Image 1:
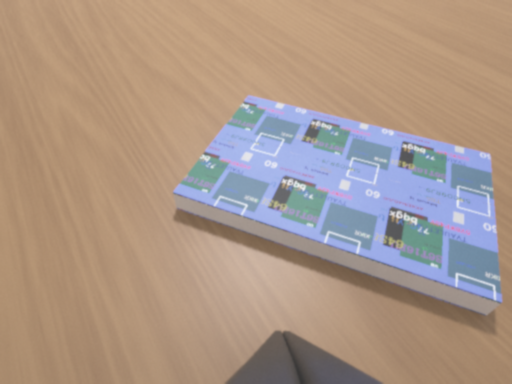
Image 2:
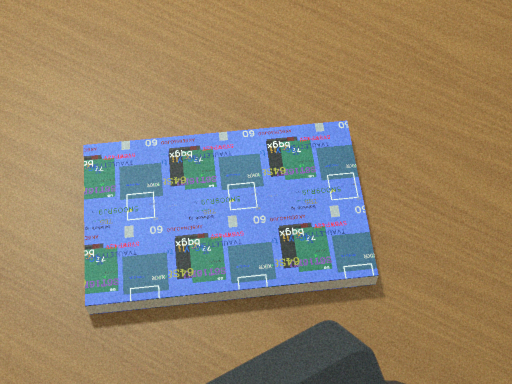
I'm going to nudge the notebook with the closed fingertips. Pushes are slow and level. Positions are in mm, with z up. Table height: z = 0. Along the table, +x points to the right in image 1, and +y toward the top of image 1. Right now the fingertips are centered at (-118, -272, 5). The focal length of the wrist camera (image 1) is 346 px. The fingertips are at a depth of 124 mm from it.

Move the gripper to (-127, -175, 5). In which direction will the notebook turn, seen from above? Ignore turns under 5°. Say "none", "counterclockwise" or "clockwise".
clockwise

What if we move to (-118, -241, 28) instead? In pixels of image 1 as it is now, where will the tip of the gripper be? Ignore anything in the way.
(281, 240)

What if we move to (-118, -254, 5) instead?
(279, 302)
